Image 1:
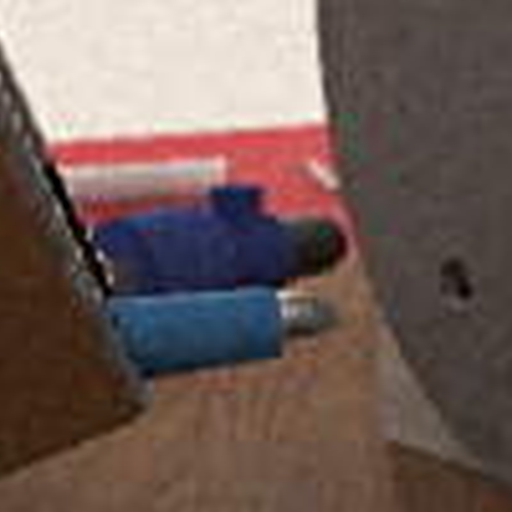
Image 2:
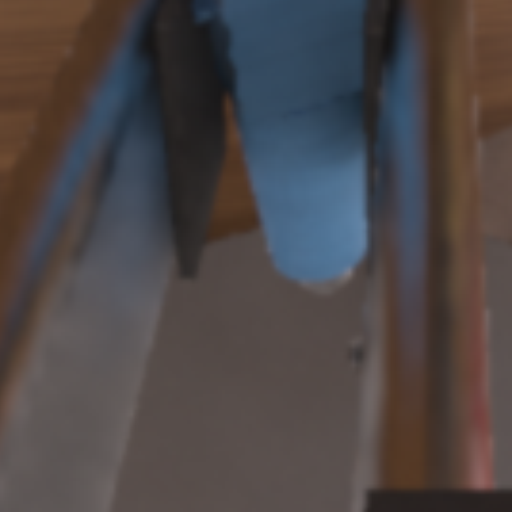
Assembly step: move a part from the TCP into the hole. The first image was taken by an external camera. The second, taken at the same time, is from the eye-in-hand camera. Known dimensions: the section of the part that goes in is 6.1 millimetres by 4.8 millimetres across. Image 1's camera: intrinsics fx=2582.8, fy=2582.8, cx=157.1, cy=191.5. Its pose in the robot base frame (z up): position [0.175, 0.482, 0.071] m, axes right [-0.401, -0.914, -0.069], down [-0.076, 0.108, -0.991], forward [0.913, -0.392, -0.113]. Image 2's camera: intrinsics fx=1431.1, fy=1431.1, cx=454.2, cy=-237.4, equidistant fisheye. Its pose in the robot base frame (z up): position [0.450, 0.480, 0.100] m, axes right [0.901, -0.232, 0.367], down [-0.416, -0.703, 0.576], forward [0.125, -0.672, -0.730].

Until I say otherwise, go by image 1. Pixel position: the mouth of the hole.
(454, 286)
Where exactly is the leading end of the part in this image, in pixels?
(332, 316)
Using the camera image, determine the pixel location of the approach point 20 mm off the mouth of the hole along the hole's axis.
(301, 308)
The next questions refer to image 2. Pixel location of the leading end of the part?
(324, 282)
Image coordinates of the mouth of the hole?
(378, 348)
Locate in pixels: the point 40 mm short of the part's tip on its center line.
(290, 23)
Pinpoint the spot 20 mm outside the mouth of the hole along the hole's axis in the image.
(323, 274)
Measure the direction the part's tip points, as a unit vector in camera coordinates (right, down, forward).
[0.00, 0.80, 0.60]
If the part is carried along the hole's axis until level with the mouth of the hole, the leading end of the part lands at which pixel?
(368, 342)
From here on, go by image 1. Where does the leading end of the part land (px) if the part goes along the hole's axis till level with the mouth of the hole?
(458, 298)
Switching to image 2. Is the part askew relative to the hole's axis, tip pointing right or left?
left
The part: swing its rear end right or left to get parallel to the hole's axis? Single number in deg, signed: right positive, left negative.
-13
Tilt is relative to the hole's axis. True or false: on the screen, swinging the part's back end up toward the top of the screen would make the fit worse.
True
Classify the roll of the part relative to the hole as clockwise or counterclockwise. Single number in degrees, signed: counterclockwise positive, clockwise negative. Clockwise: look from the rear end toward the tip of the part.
+4
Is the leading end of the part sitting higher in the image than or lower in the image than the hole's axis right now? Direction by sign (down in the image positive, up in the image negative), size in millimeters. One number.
-0.9
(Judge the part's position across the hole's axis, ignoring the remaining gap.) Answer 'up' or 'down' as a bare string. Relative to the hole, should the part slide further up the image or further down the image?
down
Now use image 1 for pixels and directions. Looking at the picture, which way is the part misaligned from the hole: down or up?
Down
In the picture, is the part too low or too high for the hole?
It's too low in the picture.
